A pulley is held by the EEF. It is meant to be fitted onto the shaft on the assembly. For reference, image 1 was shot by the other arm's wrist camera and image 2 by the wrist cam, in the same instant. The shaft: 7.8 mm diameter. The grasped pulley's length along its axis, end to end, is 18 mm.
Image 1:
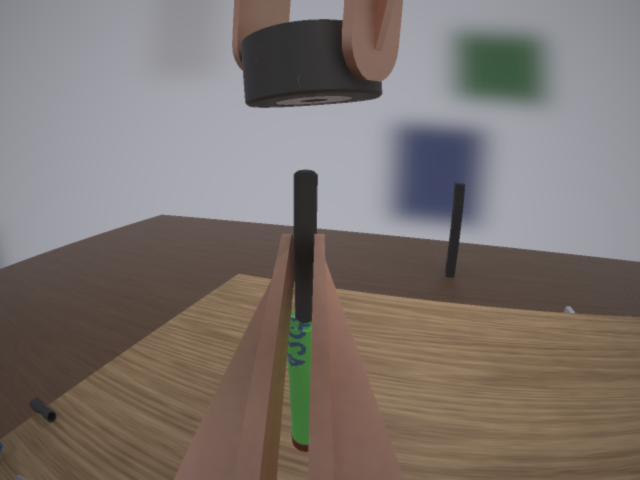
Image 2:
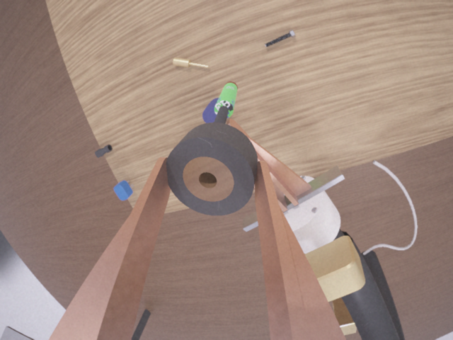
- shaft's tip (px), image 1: [305, 171]
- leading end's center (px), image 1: [314, 100]
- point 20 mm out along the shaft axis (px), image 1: [306, 107]
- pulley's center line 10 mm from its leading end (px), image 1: [311, 67]
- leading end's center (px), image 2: [217, 160]
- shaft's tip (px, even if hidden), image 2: [214, 138]
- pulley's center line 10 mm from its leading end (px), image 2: [212, 170]
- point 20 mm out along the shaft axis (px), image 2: [209, 154]
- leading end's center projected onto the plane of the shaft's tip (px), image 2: [222, 141]
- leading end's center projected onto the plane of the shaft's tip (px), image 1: [312, 174]
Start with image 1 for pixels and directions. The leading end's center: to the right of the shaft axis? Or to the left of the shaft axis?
right
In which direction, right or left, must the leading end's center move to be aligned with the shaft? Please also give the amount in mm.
2.2 mm left
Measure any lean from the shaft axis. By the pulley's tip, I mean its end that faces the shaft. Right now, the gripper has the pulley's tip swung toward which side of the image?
Right
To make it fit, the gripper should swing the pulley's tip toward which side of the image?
Left
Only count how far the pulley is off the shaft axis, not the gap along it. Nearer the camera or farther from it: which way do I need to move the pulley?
Farther from it.
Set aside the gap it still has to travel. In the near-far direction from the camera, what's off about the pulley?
It's too near the camera.
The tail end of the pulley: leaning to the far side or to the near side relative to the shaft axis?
far side
